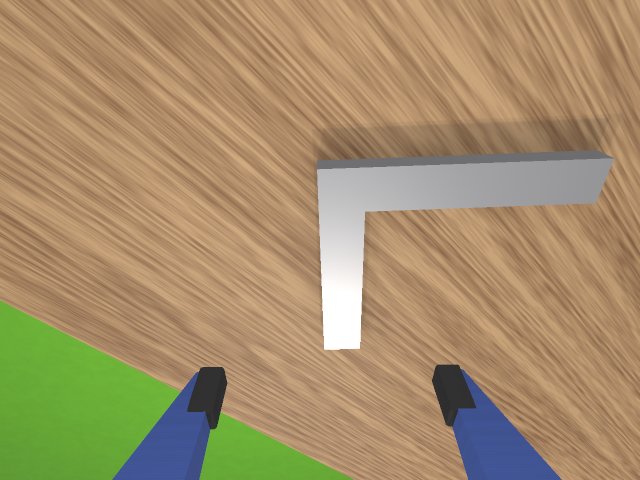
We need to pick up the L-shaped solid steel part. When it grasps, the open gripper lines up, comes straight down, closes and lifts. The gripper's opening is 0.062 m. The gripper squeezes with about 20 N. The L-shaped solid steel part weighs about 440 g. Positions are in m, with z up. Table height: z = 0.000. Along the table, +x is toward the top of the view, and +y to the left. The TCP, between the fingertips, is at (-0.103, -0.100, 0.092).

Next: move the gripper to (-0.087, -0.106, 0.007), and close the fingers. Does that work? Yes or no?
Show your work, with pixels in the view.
Open fingertips: (272, 201) and (402, 201)
Their height above the table: 0.007 m
Way in: a finger hits the L-shaped solid steel part at (417, 209).
Answer: No
